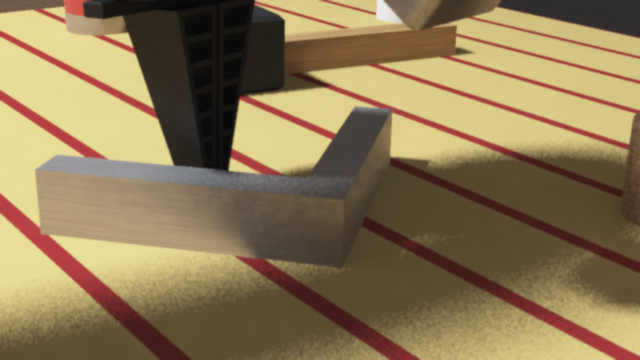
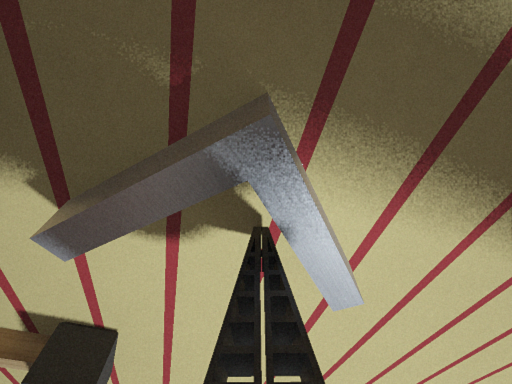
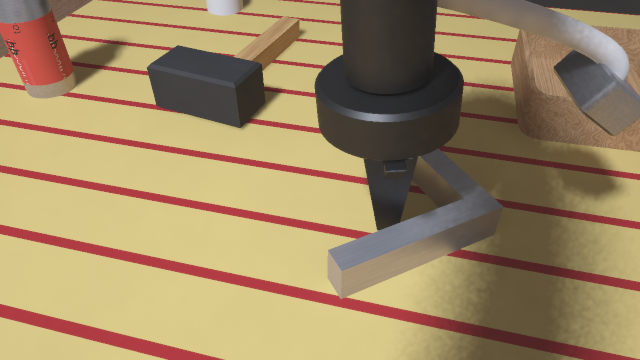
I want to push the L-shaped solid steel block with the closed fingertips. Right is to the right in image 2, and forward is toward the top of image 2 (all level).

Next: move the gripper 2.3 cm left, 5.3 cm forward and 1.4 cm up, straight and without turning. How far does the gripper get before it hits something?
About 4.1 cm
